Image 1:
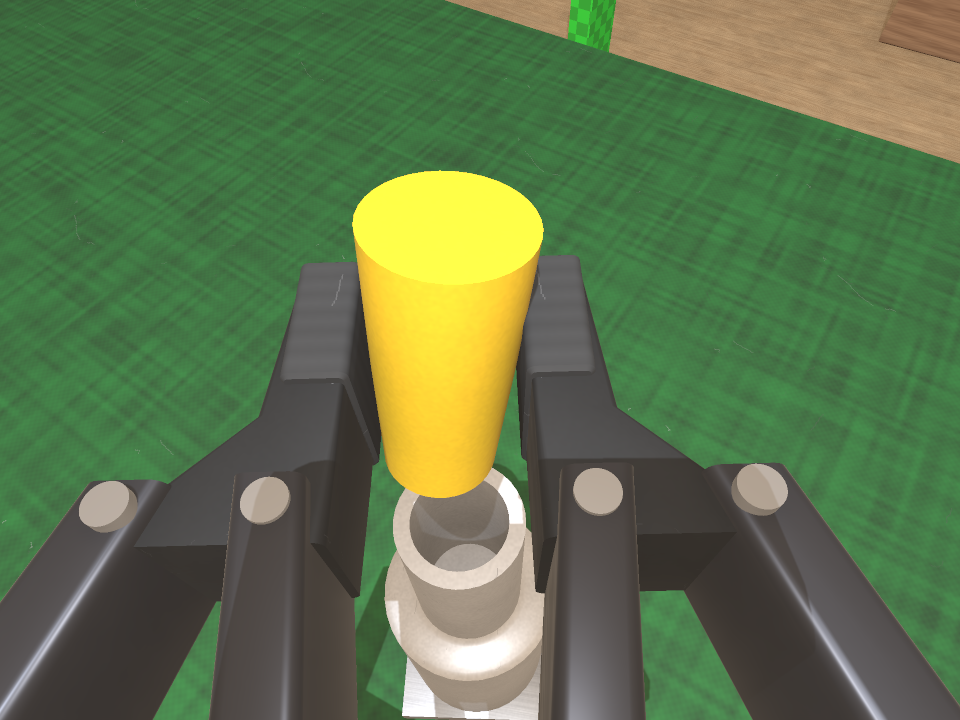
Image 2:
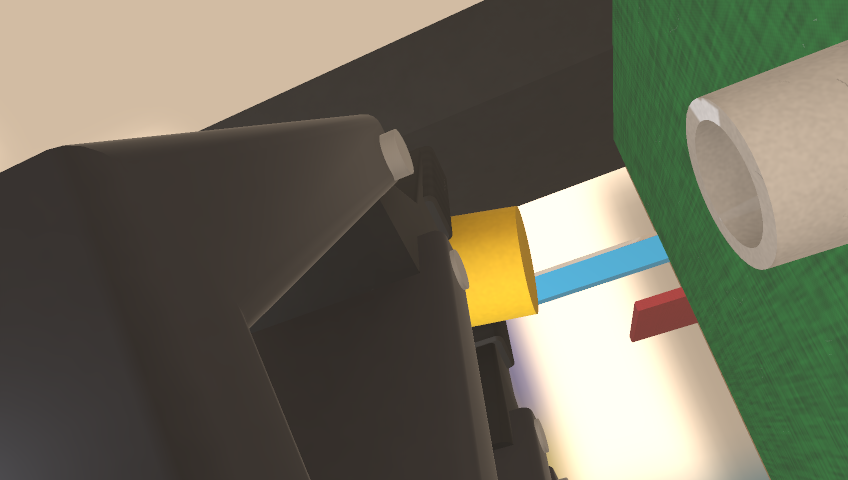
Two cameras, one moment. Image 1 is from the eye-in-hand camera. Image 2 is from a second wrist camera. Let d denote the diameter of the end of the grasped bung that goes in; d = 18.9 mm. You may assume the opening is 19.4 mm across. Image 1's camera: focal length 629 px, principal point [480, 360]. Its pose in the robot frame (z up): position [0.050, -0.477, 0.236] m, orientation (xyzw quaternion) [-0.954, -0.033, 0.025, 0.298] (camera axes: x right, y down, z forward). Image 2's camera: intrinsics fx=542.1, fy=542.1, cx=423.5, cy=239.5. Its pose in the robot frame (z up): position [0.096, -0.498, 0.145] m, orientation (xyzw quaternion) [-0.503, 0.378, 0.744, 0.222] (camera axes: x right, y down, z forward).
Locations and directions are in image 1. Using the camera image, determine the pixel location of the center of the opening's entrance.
[459, 521]
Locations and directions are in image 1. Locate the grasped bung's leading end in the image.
[440, 449]
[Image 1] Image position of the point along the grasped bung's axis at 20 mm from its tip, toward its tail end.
[443, 362]
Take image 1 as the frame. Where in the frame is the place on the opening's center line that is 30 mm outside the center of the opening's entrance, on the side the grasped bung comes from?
[448, 451]
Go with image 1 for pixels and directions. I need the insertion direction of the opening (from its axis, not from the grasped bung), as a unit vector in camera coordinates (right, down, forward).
[0.03, 0.57, 0.82]
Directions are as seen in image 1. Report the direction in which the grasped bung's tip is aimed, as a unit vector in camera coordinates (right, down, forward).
[-0.07, 0.67, 0.74]
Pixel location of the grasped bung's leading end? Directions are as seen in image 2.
[527, 259]
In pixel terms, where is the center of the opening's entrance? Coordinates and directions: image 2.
[726, 184]
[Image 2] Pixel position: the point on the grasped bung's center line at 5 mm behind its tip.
[495, 265]
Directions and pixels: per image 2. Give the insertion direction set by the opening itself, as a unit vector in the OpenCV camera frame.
[0.92, -0.34, -0.21]
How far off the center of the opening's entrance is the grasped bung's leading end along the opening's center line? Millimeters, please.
29.9 mm
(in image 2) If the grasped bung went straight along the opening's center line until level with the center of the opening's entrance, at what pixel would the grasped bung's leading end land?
[725, 190]
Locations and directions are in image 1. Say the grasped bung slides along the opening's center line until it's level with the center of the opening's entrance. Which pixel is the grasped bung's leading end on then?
[452, 519]
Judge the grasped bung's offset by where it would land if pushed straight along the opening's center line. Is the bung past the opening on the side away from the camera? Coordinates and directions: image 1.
Yes
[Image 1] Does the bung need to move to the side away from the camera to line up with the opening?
No
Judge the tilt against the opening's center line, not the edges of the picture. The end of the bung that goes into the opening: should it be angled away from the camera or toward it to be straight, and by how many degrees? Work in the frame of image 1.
Away from the camera, 7°
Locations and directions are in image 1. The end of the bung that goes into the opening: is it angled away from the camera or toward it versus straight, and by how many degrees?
Toward the camera, 7°
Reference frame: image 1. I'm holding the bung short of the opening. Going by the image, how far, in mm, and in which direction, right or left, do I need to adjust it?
1.2 mm, right
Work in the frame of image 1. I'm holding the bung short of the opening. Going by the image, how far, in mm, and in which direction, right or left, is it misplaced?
1.2 mm, left
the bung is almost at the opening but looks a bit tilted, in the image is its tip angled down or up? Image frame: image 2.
its tip is angled down.
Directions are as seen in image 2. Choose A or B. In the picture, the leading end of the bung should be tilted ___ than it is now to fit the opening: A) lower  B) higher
B
